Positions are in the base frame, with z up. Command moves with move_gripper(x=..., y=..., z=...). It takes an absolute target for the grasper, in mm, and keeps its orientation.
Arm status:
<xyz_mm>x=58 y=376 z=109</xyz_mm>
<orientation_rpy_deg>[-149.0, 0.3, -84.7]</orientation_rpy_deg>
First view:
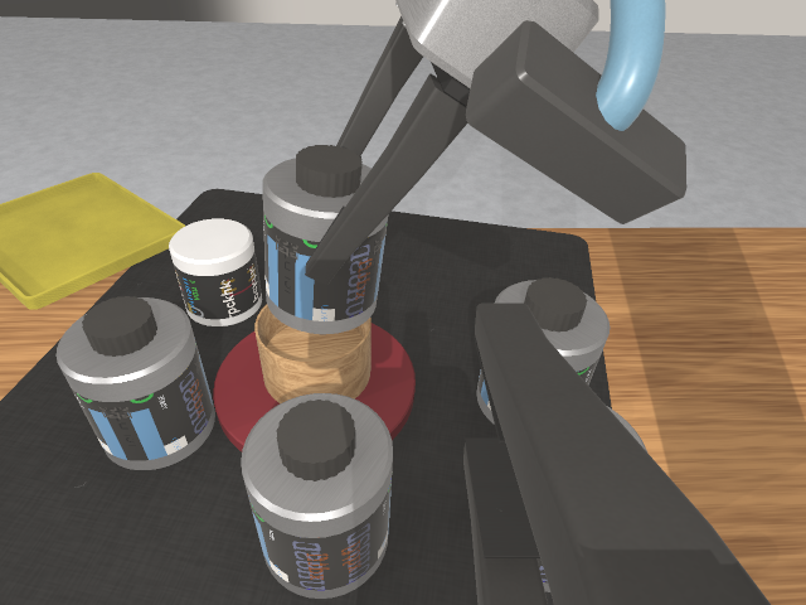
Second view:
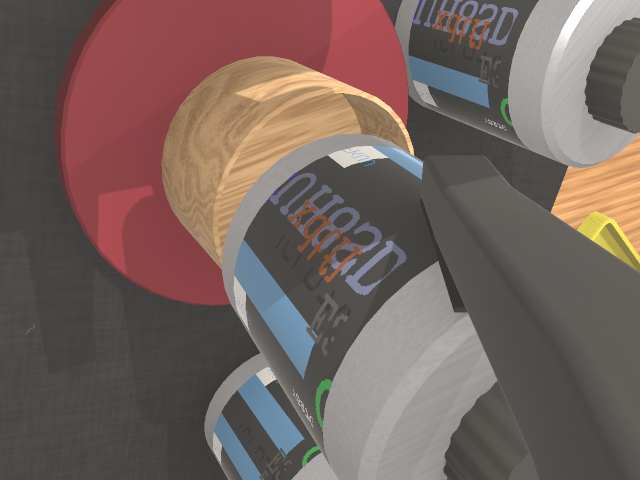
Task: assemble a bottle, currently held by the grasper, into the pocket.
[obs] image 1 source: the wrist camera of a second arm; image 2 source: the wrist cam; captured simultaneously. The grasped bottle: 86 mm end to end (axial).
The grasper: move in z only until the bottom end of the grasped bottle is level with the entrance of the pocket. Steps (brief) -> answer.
Now at x=58 y=376 z=109
Move by x=0 y=0 z=-13
x: 58 + 0 = 58
y: 376 + 0 = 376
z: 109 - 13 = 96
=> move_gripper(x=58, y=376, z=96)
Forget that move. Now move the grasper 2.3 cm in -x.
move_gripper(x=35, y=376, z=109)
